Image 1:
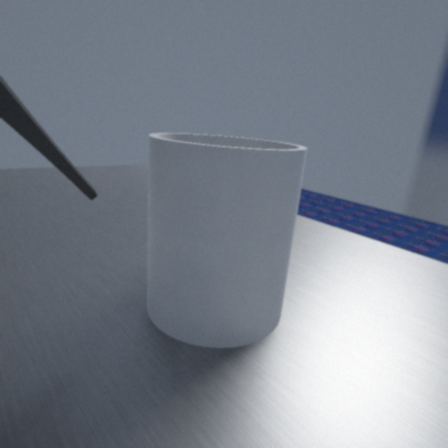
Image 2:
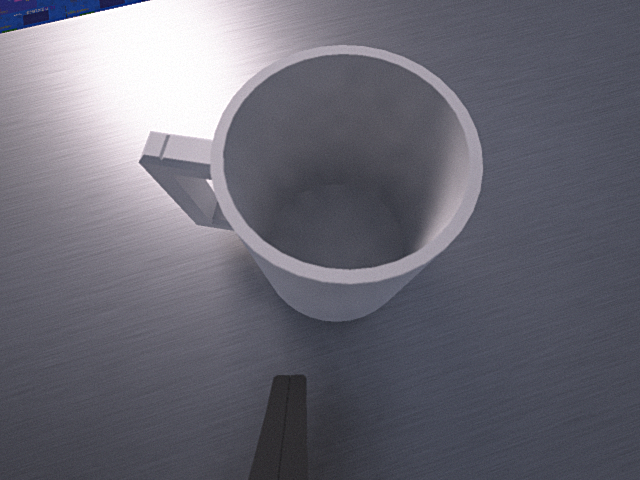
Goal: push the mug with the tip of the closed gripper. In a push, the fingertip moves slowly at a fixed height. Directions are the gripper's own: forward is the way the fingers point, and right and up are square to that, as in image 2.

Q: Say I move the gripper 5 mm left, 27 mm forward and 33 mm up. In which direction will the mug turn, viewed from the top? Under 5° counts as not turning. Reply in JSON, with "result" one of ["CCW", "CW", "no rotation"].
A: {"result": "CW"}

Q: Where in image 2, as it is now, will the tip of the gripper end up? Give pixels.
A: (275, 245)

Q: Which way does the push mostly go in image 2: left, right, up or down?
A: up

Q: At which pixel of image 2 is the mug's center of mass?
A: (323, 216)

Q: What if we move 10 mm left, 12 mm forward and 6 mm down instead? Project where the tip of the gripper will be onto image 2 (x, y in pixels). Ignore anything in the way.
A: (263, 370)

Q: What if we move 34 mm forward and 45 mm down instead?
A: (301, 405)

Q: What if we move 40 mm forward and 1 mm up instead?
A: (297, 306)

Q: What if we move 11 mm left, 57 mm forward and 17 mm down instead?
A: (276, 321)
